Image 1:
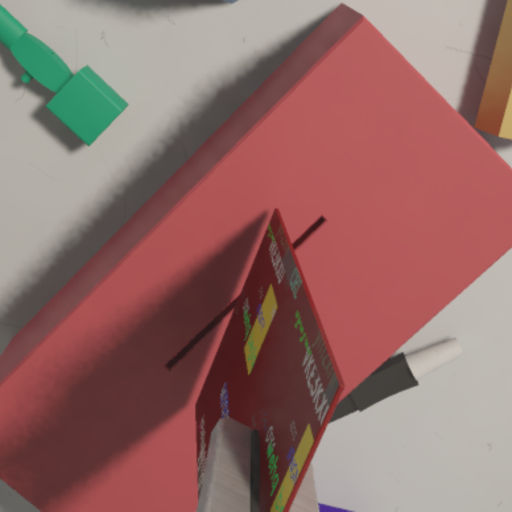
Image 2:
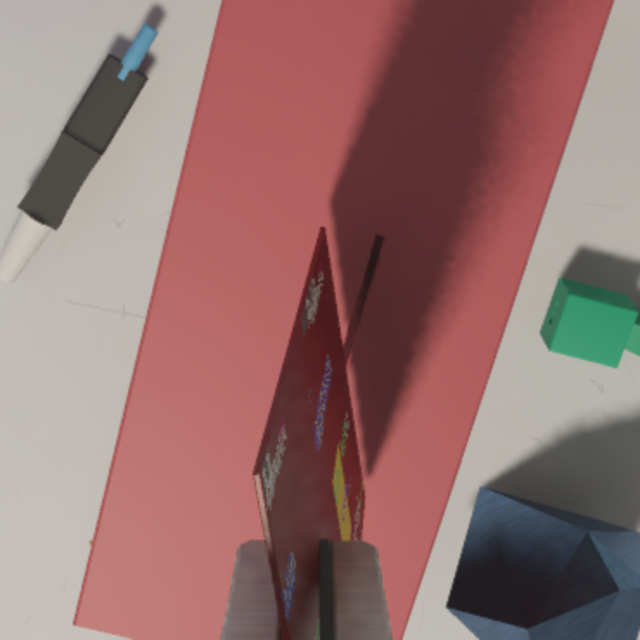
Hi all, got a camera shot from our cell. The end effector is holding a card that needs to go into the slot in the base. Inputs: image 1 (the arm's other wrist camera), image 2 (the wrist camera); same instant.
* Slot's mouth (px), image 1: (243, 295)
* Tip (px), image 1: (235, 309)
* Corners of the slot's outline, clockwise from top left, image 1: (167, 364), (318, 218), (323, 223), (171, 367)
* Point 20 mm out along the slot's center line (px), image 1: (241, 329)
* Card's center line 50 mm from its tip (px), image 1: (251, 416)
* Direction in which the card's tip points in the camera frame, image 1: [-0.09, -0.28, 0.96]
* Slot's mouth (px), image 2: (340, 372)
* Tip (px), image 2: (343, 366)
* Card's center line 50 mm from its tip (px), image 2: (321, 513)
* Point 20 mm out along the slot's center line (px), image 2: (343, 418)
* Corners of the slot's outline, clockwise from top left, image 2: (375, 239), (383, 241), (308, 497), (300, 495)
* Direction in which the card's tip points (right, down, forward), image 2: [0.10, -0.31, 0.95]
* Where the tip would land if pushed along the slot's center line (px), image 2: (343, 358)
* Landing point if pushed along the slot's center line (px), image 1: (236, 303)
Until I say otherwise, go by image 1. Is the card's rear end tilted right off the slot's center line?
Yes
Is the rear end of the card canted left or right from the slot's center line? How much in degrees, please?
Right, 5.5°
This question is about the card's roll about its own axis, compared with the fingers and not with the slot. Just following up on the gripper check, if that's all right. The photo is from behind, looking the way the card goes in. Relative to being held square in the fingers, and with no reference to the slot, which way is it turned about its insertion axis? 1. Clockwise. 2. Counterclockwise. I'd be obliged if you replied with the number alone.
2
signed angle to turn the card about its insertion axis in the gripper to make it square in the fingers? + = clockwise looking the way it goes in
+8.9°
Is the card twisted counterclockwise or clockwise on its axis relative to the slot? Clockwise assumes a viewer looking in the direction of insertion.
Counterclockwise
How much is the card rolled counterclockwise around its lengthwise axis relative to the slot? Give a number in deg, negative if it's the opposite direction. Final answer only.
23.1
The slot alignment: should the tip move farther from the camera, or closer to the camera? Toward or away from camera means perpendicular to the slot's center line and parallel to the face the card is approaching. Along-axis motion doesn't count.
Closer
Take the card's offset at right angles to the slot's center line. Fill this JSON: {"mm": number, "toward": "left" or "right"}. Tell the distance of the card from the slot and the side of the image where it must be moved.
{"mm": 1.6, "toward": "right"}
